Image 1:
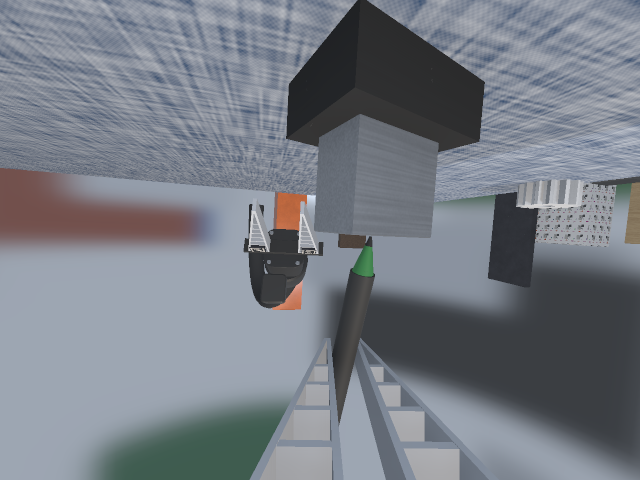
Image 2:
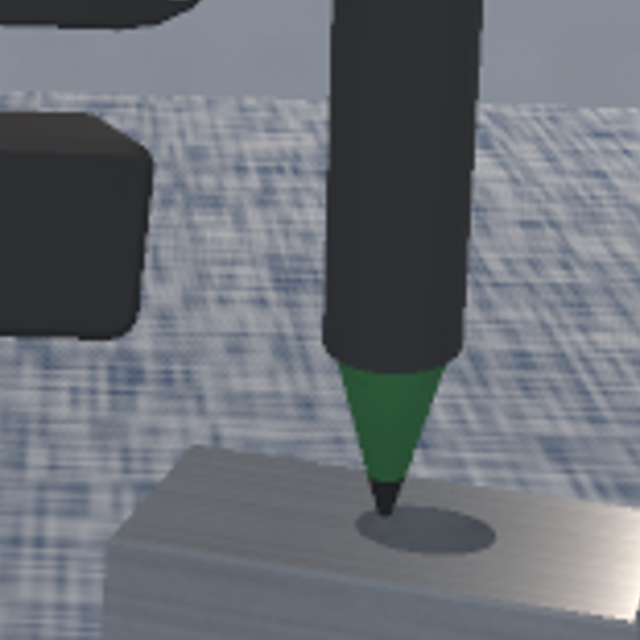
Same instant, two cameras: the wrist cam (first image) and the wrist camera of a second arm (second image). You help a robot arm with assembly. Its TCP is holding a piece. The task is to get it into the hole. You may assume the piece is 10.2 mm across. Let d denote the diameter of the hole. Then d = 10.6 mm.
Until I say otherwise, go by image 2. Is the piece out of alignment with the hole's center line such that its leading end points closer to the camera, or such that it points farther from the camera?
Farther
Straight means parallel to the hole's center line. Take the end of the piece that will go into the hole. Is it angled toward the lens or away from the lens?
Away from the lens
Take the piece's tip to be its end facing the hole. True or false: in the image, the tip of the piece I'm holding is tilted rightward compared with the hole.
True
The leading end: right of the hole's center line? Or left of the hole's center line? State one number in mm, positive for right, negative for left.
-3.1
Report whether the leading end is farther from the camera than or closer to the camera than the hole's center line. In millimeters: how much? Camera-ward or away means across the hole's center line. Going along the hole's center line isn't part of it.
Farther, 1.0 mm
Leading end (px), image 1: [370, 236]
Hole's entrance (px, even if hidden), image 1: [376, 235]
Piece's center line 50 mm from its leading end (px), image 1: [345, 346]
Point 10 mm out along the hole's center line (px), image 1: [374, 259]
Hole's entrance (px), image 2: [425, 529]
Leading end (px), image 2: [384, 513]
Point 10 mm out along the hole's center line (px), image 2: [438, 406]
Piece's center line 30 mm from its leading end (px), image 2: [400, 156]
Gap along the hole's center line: 0.7 mm
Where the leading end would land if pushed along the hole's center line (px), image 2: [384, 521]
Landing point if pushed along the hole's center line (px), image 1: [370, 234]
